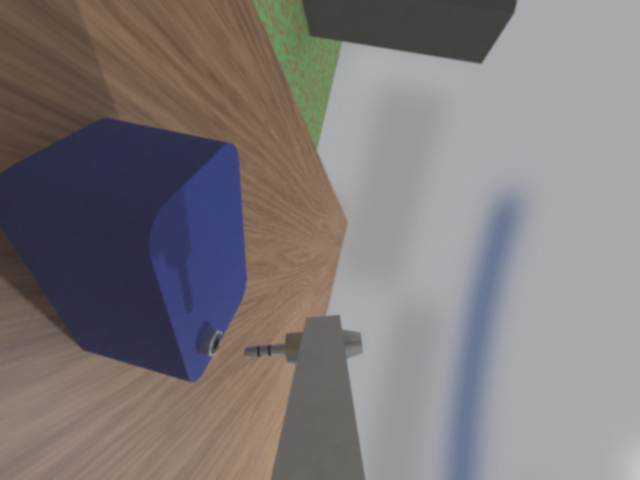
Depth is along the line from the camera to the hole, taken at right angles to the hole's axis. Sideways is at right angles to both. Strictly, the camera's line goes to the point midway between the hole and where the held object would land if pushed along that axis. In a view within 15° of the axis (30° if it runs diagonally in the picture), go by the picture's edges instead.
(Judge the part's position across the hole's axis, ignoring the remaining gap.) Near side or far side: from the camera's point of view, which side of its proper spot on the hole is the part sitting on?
Near side

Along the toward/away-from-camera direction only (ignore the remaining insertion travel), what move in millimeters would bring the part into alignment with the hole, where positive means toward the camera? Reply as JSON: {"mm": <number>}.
{"mm": -2.0}

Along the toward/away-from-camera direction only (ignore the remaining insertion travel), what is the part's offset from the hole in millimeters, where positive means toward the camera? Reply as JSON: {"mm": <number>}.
{"mm": 2.0}

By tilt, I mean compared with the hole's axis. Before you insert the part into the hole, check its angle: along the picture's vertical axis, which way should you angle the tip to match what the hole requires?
Up

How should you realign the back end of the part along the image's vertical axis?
Tilt it down

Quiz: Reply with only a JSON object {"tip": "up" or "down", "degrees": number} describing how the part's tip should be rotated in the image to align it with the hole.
{"tip": "up", "degrees": 19}
